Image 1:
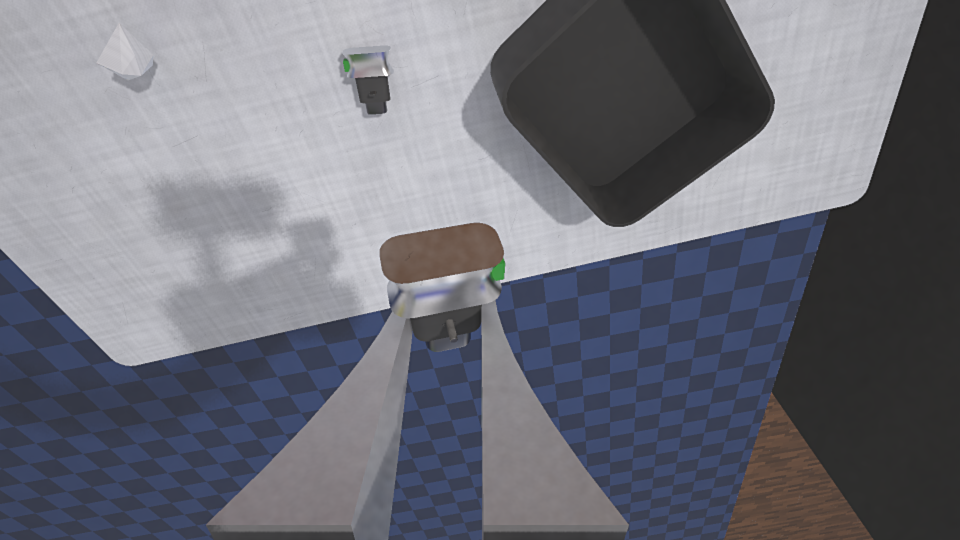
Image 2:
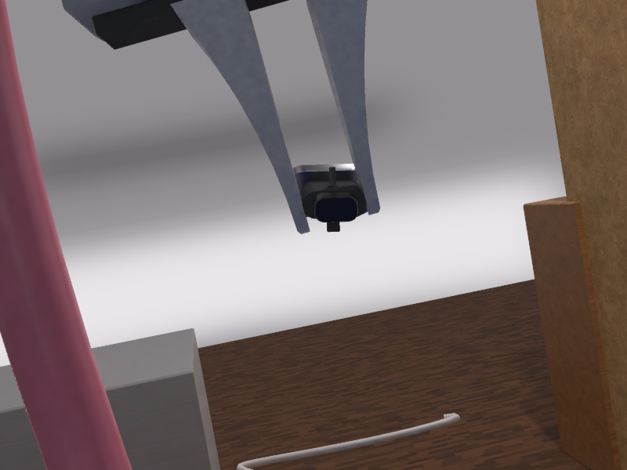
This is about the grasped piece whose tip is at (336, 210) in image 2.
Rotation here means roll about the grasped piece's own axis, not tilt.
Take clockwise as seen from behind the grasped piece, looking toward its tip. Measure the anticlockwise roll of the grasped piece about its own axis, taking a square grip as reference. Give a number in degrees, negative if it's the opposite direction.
14
